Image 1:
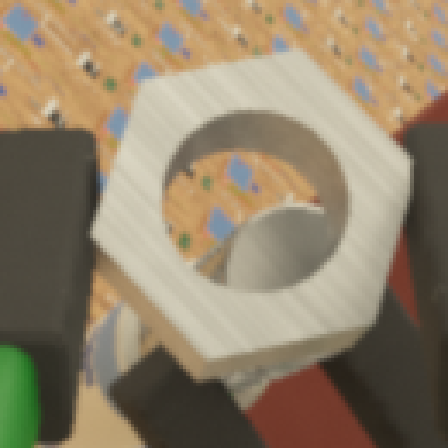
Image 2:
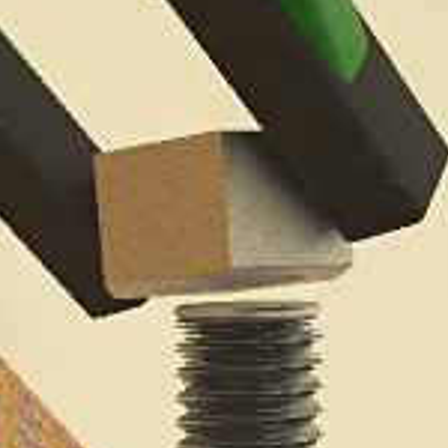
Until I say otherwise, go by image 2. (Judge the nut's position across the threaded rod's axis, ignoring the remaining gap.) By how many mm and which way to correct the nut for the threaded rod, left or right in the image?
1.6 mm right

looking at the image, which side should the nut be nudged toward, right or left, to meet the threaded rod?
right

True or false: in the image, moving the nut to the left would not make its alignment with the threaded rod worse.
False

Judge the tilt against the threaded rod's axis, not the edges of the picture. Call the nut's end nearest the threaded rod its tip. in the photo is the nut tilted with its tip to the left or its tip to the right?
right

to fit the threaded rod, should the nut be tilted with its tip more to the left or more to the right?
left

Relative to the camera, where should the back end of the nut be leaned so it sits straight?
Toward the camera

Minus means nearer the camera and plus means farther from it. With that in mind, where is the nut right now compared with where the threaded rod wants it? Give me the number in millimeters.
+5.3 mm

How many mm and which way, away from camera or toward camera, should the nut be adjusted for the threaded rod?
5.3 mm toward the camera.
